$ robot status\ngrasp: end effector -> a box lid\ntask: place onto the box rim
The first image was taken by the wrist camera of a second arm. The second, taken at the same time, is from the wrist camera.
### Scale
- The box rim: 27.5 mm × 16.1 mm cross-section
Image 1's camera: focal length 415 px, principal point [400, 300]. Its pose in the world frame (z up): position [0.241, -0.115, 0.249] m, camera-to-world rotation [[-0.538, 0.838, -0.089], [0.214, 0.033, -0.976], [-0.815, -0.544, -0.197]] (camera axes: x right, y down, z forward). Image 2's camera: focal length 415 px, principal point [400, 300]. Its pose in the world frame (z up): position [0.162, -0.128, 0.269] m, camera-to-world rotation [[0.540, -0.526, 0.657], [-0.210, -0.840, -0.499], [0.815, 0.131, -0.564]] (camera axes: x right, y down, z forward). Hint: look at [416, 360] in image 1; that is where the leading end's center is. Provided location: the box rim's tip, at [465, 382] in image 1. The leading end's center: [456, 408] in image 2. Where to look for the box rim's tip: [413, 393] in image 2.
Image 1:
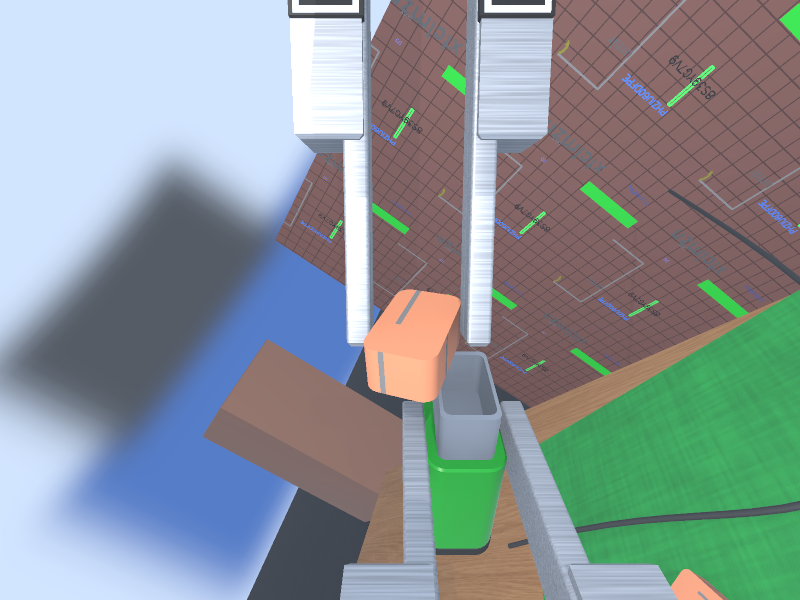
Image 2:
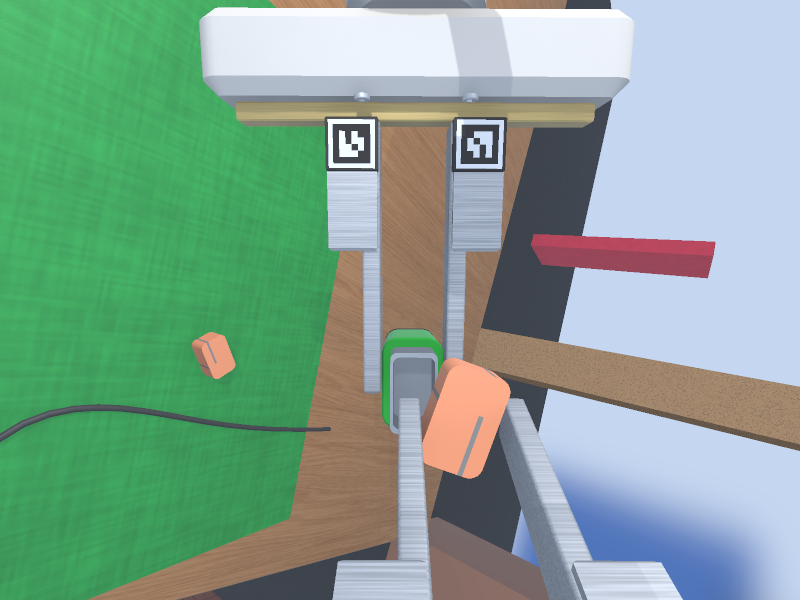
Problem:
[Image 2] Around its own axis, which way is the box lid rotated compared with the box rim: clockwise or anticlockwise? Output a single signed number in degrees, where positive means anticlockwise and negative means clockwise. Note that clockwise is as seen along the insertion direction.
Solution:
-20
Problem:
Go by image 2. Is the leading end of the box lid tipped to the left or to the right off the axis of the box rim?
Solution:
Left
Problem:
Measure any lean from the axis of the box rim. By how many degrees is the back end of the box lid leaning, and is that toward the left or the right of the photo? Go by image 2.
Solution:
2°, toward the right.
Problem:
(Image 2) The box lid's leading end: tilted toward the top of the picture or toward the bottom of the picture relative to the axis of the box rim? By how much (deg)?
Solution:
Up, 1°
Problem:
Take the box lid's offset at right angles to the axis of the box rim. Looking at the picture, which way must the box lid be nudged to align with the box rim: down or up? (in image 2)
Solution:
Up
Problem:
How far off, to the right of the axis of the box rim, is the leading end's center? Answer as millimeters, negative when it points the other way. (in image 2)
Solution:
13.9
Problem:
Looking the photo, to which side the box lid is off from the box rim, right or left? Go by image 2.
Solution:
Right
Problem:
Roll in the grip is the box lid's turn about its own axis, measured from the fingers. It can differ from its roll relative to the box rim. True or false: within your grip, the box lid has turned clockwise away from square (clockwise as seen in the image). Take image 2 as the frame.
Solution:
True
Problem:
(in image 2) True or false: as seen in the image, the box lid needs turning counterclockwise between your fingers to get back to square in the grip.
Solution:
True
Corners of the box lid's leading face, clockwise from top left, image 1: [402, 325], [461, 336], [434, 406], [362, 389]
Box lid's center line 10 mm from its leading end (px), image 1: [415, 332]
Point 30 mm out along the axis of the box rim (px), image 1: [475, 292]
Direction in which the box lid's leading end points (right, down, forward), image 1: [0.04, 0.85, 0.52]
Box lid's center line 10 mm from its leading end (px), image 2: [462, 418]
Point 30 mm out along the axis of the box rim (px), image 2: [417, 419]
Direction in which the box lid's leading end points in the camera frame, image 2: [-0.04, -0.02, 1.00]
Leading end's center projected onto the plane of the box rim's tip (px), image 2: [455, 404]
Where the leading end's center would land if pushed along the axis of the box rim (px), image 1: [415, 373]
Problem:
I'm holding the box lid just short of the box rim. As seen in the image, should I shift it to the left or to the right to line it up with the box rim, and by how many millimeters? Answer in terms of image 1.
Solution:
To the right, 14.3 mm
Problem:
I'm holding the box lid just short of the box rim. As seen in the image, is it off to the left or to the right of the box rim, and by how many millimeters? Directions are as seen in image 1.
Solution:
To the left, 14.3 mm
